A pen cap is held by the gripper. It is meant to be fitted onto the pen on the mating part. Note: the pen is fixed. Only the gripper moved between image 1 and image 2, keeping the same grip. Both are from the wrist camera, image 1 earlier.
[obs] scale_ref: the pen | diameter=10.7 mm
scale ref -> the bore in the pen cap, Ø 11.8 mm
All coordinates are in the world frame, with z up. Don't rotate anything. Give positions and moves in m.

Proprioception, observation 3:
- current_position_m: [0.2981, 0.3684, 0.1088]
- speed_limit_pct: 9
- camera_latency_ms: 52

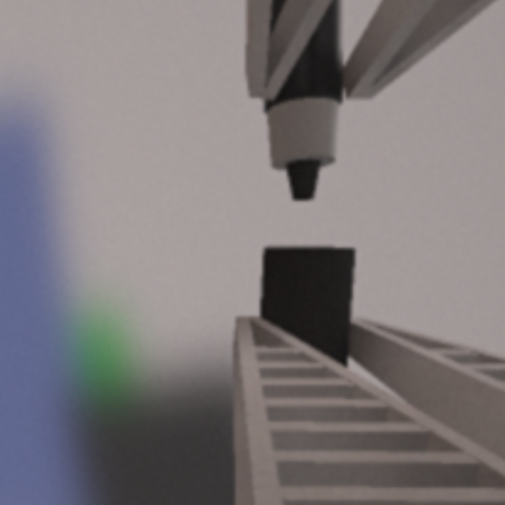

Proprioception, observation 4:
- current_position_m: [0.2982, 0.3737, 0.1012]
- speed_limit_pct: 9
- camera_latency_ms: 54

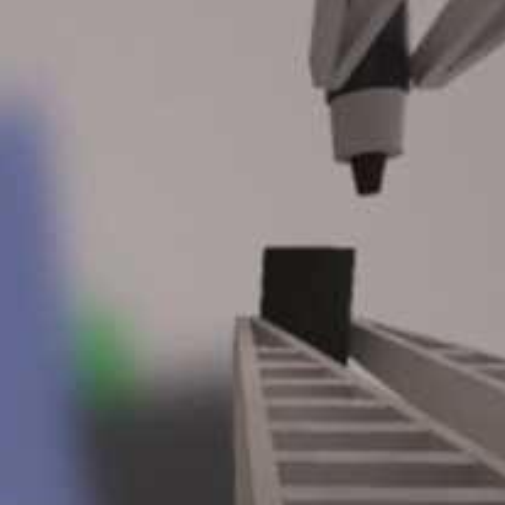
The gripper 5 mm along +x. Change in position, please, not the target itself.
[0.0050, 0.0000, 0.0000]

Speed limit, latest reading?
9%

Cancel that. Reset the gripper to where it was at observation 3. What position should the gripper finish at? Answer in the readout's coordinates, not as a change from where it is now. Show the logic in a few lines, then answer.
Now at [0.2982, 0.3737, 0.1012]
Move by [-0.0001, -0.0053, 0.0076]
x: 0.2982 - 0.0001 = 0.2981
y: 0.3737 - 0.0053 = 0.3684
z: 0.1012 + 0.0076 = 0.1088
=> [0.2981, 0.3684, 0.1088]
